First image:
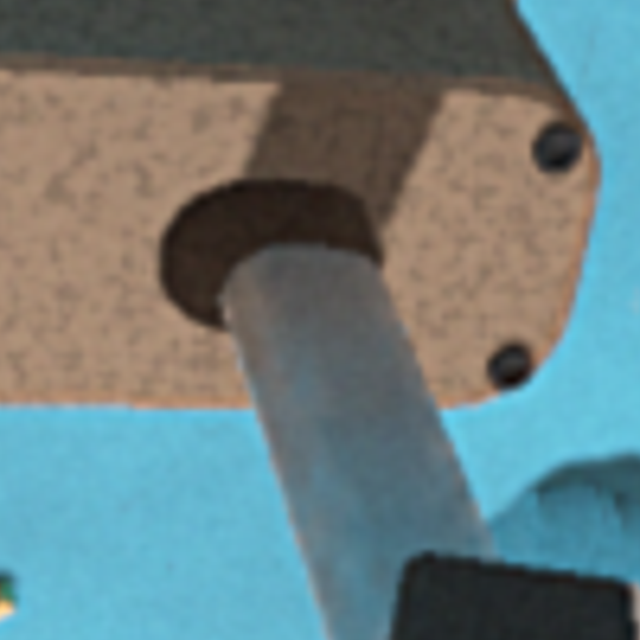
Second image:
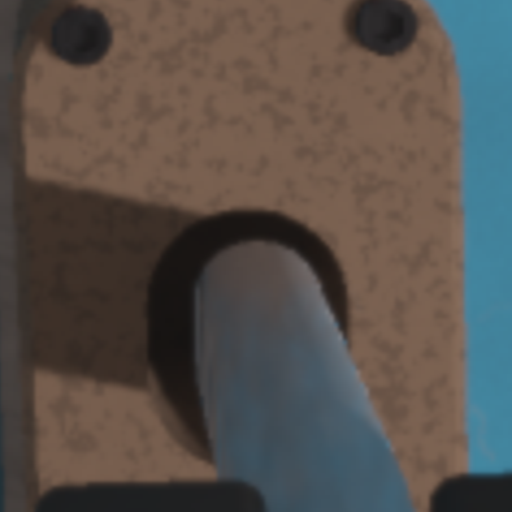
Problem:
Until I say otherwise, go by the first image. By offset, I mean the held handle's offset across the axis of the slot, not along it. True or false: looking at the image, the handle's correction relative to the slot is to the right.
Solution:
False
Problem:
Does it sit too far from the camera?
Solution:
Yes.
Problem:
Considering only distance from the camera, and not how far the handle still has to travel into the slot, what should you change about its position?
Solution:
Move it closer to the camera
